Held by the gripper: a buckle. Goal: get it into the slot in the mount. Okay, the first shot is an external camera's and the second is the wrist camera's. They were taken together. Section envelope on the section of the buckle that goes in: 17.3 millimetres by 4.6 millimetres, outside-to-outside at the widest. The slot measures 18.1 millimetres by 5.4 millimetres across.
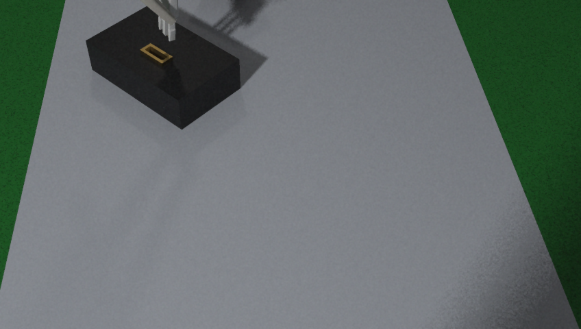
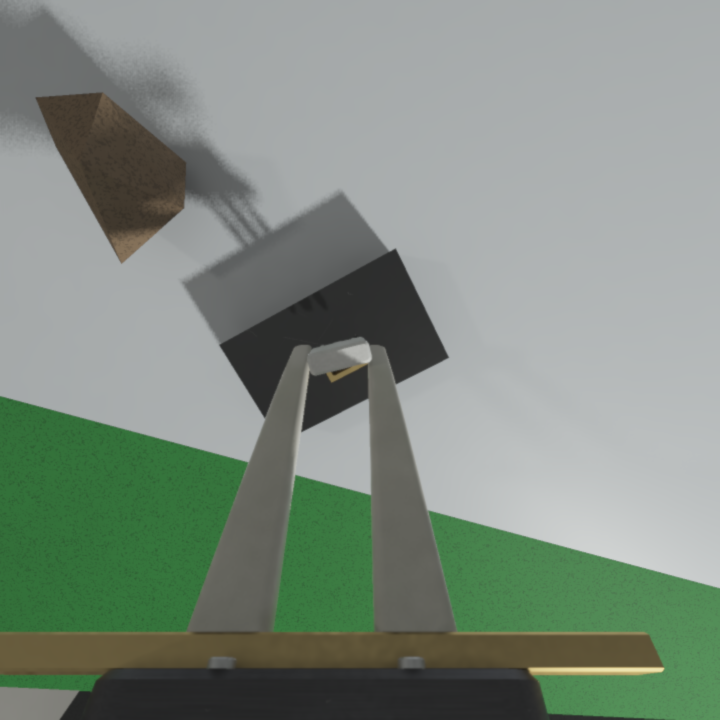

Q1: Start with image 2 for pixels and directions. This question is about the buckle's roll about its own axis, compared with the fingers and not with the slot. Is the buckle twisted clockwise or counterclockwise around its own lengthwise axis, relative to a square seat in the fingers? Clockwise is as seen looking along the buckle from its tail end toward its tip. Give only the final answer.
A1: counterclockwise

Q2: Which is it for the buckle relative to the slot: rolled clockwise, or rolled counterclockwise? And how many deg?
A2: 14 degrees clockwise

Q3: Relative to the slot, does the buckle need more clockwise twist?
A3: No.

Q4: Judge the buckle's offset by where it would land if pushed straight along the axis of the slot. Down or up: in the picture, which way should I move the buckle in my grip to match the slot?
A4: down

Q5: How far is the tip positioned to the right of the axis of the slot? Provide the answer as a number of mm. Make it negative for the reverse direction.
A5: -3

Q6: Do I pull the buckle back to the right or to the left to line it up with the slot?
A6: right

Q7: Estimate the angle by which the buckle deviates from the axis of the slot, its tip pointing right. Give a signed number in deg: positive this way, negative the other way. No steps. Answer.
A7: -4

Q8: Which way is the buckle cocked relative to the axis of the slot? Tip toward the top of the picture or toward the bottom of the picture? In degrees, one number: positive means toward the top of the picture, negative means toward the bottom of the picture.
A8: -4

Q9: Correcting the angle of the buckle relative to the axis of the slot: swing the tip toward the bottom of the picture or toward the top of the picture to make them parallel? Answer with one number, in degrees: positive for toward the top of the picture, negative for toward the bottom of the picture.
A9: 4
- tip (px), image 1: [167, 34]
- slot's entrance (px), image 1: [156, 53]
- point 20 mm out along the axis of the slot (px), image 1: [152, 29]
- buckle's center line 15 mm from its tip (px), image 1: [166, 16]
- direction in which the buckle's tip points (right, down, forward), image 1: [-0.10, 0.66, 0.74]
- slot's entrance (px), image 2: [347, 362]
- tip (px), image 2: [338, 346]
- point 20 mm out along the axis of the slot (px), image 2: [345, 373]
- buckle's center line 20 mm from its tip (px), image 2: [339, 352]
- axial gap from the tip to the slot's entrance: 11 mm
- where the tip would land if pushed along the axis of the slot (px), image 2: [340, 342]
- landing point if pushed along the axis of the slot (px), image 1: [168, 47]

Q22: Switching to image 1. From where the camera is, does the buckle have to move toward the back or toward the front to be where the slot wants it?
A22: front

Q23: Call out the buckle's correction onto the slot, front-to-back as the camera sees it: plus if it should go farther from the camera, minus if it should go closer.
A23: -5 mm
